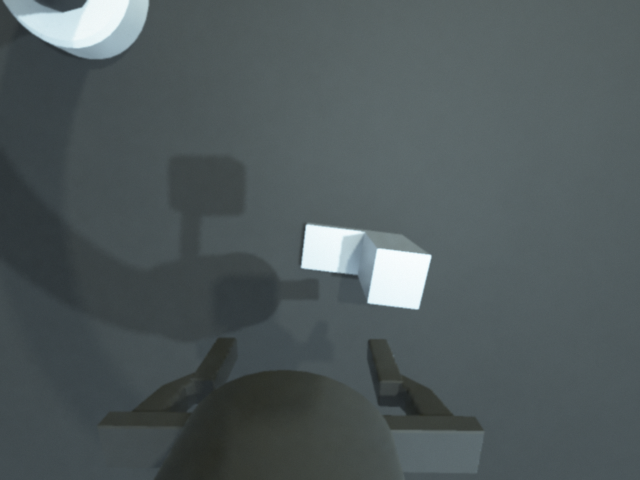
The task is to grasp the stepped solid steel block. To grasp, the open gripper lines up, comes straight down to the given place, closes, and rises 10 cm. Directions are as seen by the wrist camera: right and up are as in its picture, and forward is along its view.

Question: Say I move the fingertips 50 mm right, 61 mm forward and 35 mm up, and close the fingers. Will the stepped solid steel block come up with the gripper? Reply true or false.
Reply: true

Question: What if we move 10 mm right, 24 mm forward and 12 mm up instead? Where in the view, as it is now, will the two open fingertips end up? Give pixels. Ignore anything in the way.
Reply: [267, 311] and [376, 312]

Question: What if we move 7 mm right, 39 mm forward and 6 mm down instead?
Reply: [267, 332] and [366, 333]

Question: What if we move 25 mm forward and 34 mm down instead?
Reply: [250, 387] and [359, 388]

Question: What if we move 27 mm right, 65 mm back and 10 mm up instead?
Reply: [263, 415] and [521, 419]
